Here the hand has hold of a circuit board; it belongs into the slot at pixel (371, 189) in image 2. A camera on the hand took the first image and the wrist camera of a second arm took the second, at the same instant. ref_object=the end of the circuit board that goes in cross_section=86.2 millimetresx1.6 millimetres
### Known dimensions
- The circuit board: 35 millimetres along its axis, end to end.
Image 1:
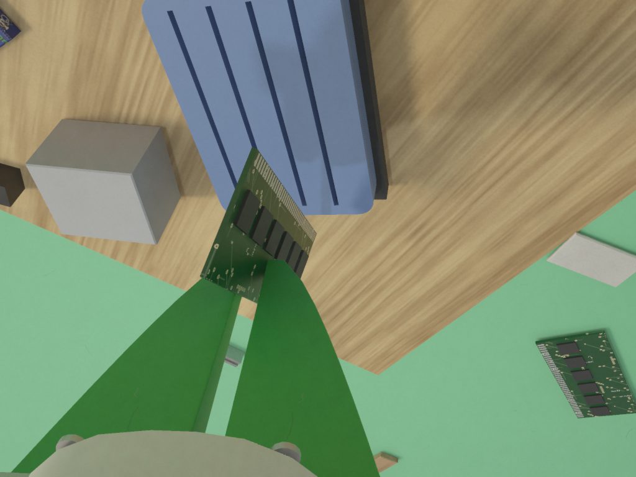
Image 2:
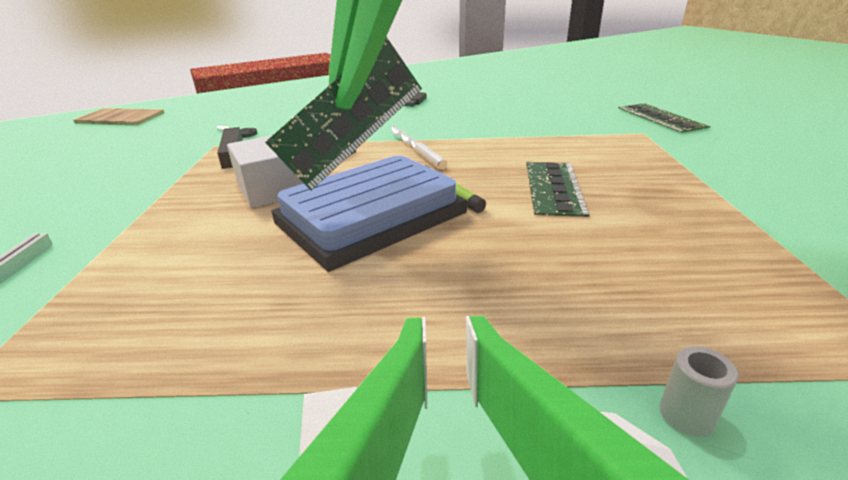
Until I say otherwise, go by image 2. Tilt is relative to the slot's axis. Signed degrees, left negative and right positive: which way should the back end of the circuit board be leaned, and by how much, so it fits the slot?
+33°

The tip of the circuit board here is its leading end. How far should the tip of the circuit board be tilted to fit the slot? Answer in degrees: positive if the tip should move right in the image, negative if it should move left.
-33°

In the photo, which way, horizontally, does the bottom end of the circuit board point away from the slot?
Right

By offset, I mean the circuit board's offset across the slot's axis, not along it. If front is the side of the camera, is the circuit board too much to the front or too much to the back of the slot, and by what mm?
Too much to the front, 12.6 mm.
